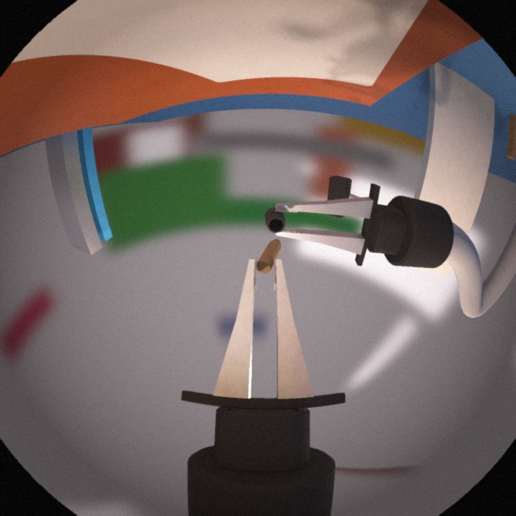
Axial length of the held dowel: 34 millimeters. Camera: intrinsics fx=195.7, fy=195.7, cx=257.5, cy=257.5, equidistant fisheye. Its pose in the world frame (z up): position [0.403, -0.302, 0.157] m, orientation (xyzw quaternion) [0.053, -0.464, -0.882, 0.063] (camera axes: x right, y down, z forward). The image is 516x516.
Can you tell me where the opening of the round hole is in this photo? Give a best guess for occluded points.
(276, 225)
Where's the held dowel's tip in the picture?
(277, 242)
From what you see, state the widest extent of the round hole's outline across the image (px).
14
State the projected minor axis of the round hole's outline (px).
13
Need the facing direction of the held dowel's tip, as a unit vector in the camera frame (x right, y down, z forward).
[0.36, -0.58, 0.73]
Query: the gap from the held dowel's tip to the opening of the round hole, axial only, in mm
18.1
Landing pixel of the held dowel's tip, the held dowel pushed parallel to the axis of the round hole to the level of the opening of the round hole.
(275, 233)
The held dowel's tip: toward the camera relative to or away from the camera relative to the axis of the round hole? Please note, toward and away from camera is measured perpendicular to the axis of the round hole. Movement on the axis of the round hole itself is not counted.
Away
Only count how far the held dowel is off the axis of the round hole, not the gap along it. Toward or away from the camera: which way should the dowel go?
Toward the camera
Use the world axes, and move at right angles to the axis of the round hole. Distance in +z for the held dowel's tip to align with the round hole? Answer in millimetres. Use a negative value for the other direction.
-8.0
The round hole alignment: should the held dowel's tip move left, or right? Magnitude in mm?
2.2 mm right
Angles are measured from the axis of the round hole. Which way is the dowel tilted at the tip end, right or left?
Right
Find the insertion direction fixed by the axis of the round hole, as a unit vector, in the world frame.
[-0.17, 0.99, 0.05]
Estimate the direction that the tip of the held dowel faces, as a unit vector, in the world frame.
[-0.50, 0.86, -0.08]
